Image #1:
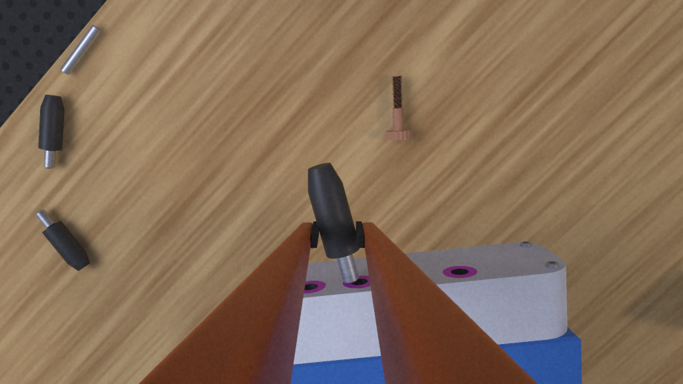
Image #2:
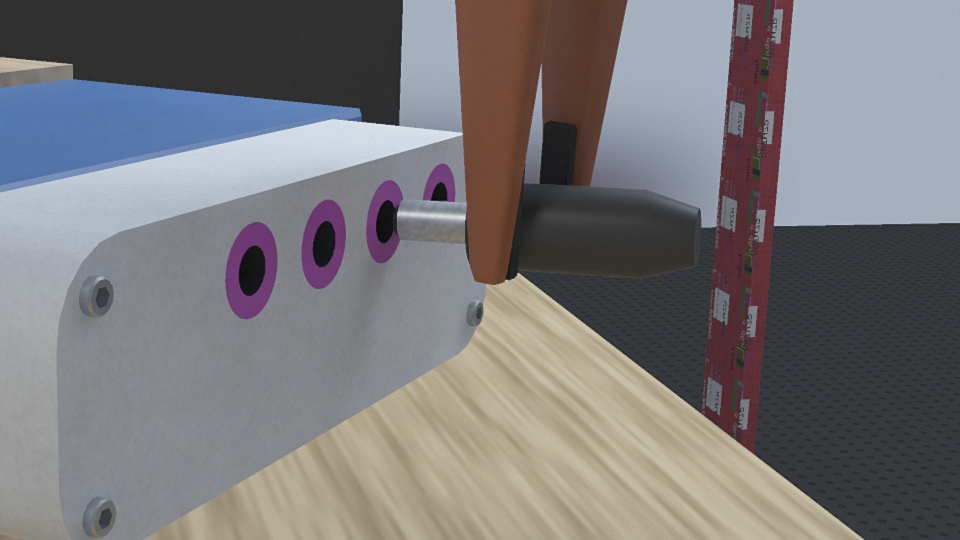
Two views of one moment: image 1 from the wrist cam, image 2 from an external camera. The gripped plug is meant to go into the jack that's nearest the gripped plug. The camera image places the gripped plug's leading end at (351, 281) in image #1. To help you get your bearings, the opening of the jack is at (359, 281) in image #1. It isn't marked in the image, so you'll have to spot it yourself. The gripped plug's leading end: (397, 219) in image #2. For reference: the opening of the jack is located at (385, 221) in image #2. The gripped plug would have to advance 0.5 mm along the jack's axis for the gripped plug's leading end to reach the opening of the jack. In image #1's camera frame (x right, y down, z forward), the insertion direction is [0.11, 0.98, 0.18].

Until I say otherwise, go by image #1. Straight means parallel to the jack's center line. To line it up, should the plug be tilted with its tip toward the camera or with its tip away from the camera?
Tilt it 2° with its tip toward the camera.
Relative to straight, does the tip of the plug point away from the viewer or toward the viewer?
away
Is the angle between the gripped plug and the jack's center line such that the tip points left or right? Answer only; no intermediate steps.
Right
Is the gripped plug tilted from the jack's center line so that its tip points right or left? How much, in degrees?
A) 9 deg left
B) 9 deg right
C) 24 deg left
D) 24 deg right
B
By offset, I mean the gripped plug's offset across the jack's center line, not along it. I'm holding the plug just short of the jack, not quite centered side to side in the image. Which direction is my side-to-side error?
Leftward.
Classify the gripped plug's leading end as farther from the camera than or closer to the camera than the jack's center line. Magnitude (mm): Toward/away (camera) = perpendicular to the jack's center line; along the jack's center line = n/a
0.0 mm
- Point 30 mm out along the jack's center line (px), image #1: (350, 194)
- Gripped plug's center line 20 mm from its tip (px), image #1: (336, 225)
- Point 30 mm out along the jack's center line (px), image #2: (598, 249)
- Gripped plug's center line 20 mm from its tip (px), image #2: (542, 228)
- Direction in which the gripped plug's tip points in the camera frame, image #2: [-0.97, -0.07, 0.24]
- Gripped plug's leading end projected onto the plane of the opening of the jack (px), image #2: (394, 218)
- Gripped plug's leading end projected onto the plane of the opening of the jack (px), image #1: (351, 282)
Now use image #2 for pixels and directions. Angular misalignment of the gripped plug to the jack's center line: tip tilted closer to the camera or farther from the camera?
Closer
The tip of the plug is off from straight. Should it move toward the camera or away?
away
